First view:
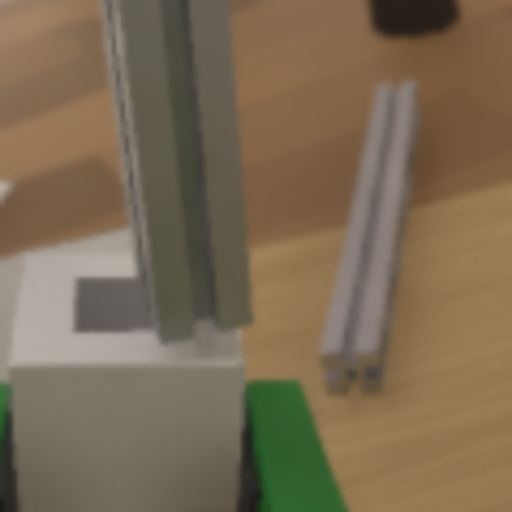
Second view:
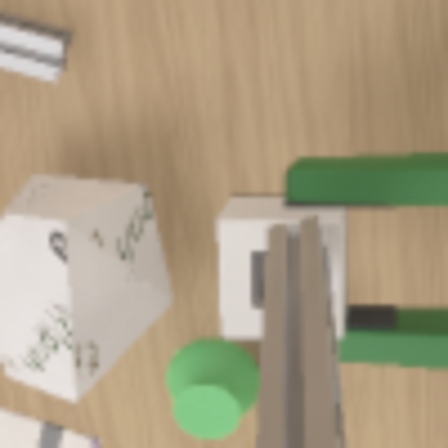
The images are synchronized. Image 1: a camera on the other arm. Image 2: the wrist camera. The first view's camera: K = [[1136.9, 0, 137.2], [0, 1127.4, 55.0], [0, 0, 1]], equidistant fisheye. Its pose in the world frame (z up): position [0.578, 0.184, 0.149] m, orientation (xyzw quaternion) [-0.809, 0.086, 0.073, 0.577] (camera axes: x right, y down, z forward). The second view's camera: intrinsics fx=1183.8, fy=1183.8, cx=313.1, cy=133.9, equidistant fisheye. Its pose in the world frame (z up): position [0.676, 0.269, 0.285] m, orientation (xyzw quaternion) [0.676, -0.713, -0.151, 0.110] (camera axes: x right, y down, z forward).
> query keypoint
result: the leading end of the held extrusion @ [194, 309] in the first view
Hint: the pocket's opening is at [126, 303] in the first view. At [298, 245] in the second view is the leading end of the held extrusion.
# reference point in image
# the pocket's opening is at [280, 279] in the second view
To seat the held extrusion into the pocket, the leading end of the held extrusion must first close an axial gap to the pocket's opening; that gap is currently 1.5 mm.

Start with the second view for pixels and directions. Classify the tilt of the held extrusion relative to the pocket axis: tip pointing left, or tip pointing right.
left
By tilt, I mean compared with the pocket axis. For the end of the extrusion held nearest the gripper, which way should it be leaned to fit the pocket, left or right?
left
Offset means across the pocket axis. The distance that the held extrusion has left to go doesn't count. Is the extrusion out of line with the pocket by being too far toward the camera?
Yes
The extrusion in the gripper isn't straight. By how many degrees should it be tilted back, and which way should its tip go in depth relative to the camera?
5°, tip away from the camera
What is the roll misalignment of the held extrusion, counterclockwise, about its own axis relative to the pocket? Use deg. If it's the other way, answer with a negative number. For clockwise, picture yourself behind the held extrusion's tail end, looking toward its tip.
12
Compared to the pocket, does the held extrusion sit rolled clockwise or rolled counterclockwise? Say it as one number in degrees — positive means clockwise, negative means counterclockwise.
-12
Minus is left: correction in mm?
-1.3 mm
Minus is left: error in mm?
1.3 mm
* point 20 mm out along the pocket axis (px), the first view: [125, 138]
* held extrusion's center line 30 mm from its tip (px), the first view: [167, 54]
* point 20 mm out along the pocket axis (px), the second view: [271, 310]
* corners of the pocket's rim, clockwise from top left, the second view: [250, 250], [310, 250], [311, 308], [251, 307]
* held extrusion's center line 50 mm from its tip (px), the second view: [301, 360]
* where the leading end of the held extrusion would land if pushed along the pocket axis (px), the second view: [299, 243]
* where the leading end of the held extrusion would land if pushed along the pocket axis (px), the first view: [194, 320]
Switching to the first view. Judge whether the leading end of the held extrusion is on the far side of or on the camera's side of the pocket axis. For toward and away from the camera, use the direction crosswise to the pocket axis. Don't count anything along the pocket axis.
camera's side
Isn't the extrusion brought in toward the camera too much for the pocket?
Yes
